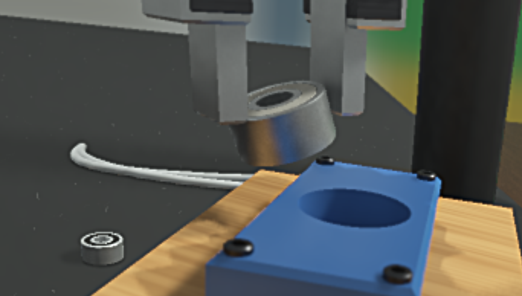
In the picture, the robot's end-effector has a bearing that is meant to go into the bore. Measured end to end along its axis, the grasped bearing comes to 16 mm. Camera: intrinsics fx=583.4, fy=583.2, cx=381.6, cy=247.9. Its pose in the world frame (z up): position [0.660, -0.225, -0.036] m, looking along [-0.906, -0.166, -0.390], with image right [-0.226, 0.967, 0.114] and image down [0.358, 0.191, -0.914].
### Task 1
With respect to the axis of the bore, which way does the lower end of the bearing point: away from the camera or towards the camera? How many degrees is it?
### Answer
Away, 9°
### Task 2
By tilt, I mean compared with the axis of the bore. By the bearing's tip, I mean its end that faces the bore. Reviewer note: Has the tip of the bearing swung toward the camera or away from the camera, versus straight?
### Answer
The tip has swung 9° away from the camera.
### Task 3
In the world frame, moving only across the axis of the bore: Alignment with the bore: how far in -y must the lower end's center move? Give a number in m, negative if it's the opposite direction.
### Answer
-0.031
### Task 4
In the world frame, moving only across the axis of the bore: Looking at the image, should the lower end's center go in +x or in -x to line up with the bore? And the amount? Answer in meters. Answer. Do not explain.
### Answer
+x, 0.024 m
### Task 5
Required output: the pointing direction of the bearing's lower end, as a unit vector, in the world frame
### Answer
[-0.24, 0.25, -0.94]
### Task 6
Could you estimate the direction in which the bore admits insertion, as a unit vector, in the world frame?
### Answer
[0.00, 0.00, -1.00]
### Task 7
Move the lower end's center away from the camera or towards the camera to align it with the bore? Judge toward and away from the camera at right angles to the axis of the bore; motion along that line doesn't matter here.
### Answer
Towards
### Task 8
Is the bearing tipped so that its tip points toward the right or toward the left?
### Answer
Its tip points toward the right.
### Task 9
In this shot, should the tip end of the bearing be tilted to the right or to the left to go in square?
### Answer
It should be tilted to the left.
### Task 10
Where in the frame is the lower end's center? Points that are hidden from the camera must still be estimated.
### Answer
(288, 143)
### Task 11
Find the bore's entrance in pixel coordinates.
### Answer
(354, 206)
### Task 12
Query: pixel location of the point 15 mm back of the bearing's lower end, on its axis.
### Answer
(275, 100)
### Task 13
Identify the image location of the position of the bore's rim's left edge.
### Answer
(297, 202)
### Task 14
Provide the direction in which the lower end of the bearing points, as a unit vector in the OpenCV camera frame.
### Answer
[0.19, 0.82, 0.54]
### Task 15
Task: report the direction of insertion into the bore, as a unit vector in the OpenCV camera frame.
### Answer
[-0.11, 0.91, 0.39]
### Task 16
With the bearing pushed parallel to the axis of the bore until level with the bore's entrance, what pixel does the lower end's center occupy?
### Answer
(286, 169)
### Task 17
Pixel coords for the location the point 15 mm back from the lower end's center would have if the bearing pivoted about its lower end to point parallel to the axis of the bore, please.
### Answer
(290, 98)
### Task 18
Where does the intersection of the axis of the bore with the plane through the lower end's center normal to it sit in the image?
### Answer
(357, 177)
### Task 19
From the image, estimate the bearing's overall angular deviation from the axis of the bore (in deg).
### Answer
20°
